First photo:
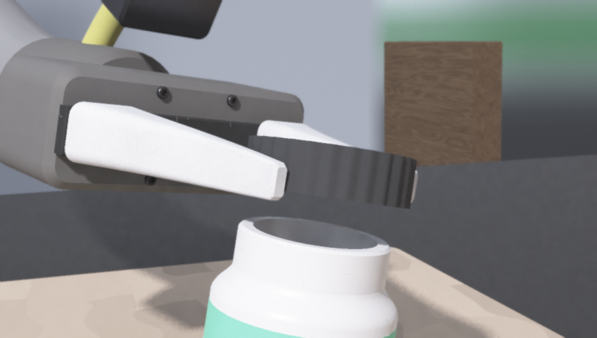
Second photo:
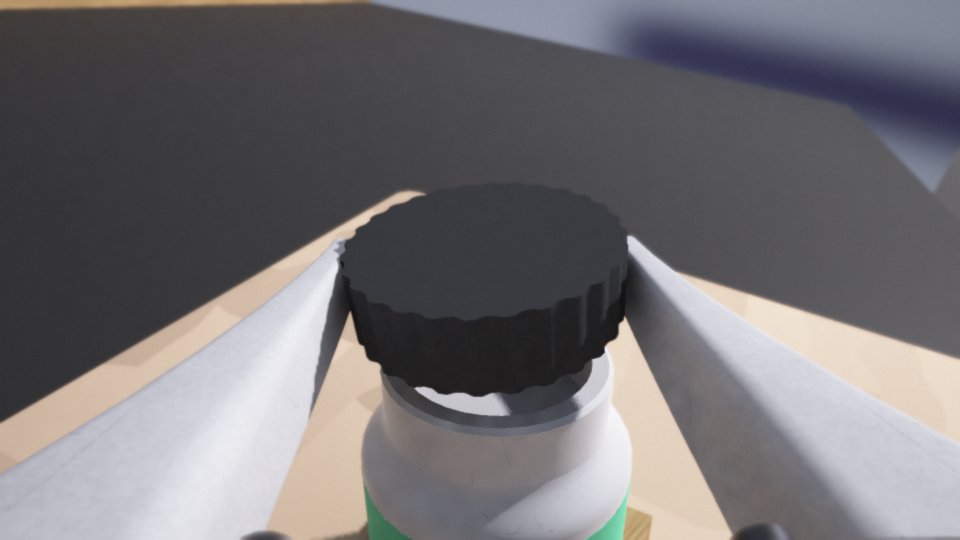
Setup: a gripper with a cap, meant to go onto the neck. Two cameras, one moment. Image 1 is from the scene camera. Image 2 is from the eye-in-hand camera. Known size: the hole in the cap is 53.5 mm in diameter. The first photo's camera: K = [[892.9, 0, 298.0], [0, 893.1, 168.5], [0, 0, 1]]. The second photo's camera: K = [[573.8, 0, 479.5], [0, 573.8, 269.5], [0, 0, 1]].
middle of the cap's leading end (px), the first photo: x=325, y=196
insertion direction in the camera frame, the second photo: [0.00, 0.91, 0.41]
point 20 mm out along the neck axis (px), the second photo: x=497, y=273
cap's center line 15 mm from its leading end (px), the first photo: x=332, y=152
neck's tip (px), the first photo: x=315, y=233
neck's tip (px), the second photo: x=496, y=354
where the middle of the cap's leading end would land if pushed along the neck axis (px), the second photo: x=488, y=354
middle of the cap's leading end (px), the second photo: x=488, y=304
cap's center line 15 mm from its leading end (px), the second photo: x=482, y=242
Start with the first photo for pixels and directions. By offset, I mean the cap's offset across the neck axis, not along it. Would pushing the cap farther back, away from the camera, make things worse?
Yes
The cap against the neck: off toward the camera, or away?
away
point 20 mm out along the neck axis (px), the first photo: x=324, y=175
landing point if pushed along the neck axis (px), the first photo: x=319, y=233
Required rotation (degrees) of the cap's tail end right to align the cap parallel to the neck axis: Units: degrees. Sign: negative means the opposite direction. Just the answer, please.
1
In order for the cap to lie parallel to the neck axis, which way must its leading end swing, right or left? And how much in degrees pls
left, 1°
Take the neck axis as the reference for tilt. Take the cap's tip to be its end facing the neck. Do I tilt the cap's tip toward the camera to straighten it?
No.
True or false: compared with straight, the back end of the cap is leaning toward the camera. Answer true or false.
false
